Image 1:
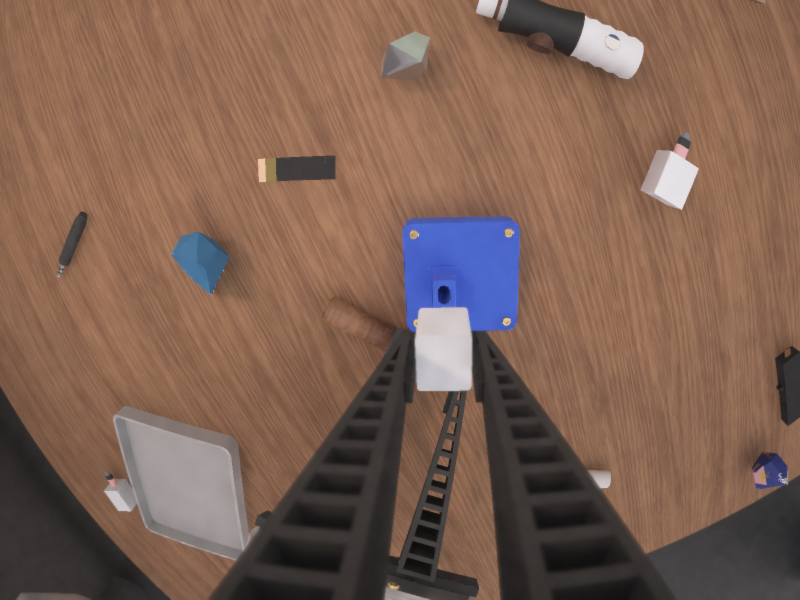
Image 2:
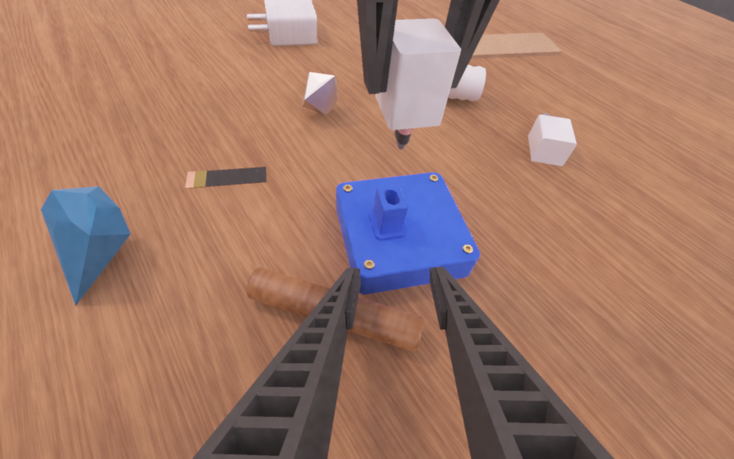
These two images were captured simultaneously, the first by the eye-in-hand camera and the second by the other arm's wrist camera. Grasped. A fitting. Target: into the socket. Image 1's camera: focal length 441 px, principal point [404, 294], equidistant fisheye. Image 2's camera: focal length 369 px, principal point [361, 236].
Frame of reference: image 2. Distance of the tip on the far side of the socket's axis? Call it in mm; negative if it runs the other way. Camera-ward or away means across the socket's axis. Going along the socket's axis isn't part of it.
0
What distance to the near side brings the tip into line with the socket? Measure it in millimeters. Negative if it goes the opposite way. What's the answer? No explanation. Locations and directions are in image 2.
0
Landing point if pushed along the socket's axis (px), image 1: [442, 295]
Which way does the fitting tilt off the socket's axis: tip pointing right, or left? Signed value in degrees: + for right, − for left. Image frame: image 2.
0
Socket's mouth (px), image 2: [392, 196]
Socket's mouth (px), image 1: [443, 295]
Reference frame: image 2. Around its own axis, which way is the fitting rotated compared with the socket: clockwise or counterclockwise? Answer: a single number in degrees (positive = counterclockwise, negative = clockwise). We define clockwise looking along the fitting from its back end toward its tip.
0
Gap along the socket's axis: 26 mm
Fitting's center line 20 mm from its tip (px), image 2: [409, 96]
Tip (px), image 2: [400, 146]
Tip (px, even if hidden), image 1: [443, 317]
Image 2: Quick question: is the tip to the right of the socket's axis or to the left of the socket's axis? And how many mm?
0 mm
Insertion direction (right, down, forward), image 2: [-0.06, 0.60, 0.80]
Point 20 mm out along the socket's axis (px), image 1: [444, 311]
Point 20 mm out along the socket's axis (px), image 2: [398, 159]
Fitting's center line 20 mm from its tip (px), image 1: [443, 338]
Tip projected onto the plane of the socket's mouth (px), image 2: [391, 196]
